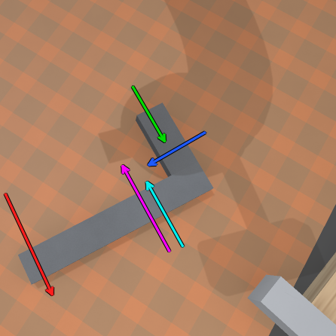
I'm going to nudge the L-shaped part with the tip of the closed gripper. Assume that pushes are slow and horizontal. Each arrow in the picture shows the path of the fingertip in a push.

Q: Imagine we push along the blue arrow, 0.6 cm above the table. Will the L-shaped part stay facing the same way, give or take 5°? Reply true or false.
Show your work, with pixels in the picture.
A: The push goes from (204, 132) to (149, 164).
In the picture, it goes mostly left.
The center of mass is at (130, 199).
The push's line passes above the center of mass.
Pushing left, above the center of mass, turns it counterclockwise.
Answer: false
